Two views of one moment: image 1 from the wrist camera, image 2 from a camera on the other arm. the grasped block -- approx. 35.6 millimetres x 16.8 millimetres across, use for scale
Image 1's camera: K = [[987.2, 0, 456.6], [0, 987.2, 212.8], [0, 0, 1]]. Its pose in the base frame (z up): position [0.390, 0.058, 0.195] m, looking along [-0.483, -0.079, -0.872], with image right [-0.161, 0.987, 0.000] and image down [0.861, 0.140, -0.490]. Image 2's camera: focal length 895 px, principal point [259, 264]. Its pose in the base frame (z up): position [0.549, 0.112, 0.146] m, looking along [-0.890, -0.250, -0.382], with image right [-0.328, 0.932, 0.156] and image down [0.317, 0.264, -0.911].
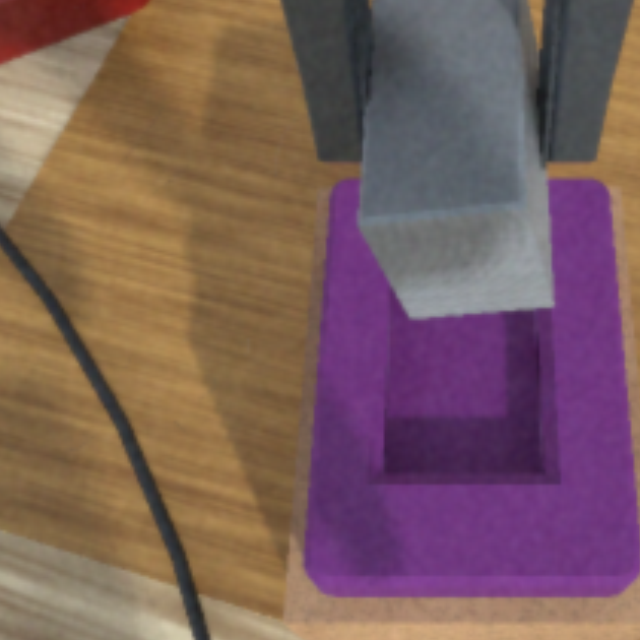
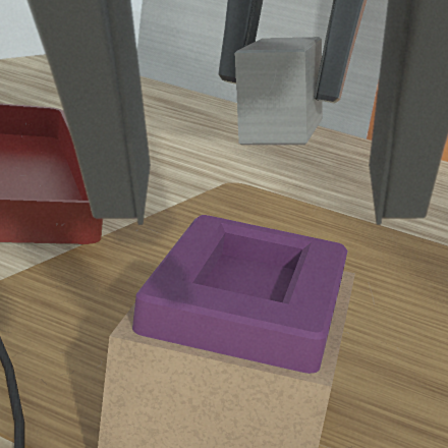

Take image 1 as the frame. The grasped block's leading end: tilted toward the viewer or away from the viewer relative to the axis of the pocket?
Toward
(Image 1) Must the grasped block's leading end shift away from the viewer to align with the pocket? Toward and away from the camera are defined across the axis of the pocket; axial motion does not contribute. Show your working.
Image 1: leading end at [480, 186], pocket at [463, 332]
Image 2: leading end at [283, 132], pocket at [251, 259]
Let g be the gap along the axis, d the offset away from image 1's camera, and s the offset to the right in image 1
s ≈ 1.9 mm
In image 1 it looks 18.1 mm out along the axis: 0.38 g + 0.92 d - 0.01 s = 18.1
In image 2 it looks 34.2 mm out along the axis: 0.93 g + 0.37 d - 0.06 s = 34.2
Solving: g = 34.8 mm, d = 5.3 mm
Answer: No
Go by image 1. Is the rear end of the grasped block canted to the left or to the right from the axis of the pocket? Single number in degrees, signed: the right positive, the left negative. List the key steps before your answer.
Leading end at [480, 186]
20 mm back along its center line: [447, 86]
If it were straight, that would be at [484, 90]
The difference has a component of 37.6 px to the left
At about 9.3 px/mm, that's 37.6 / 9.3 = 4.0 mm
Its rear end leans asin(4.0 / 20) = 12° that way, so its leading end points to the right
Answer: -12
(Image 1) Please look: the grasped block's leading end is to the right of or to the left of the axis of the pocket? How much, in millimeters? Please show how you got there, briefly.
Leading end at [480, 186], pocket at [463, 332]
Gap along the axis ≈ 35.0 mm
Pushed straight in, it lands at [476, 301]
Its miss has a component of 12.1 px to the right
Scale that way ≈ 6.48 px/mm
Offset = 12.1 / 6.48 = 1.9 mm
Answer: Right, 1.9 mm
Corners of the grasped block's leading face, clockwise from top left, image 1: [423, 85], [537, 70], [549, 304], [416, 316]
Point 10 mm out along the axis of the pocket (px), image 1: [463, 305]
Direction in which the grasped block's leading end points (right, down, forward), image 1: [0.20, 0.51, 0.84]
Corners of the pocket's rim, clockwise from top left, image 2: [226, 226], [304, 242], [282, 299], [191, 279]
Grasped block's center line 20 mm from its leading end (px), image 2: [281, 54]
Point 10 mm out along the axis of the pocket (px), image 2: [257, 225]
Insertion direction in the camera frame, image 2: [-0.16, 0.91, 0.38]
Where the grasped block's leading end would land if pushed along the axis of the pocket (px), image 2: [262, 254]
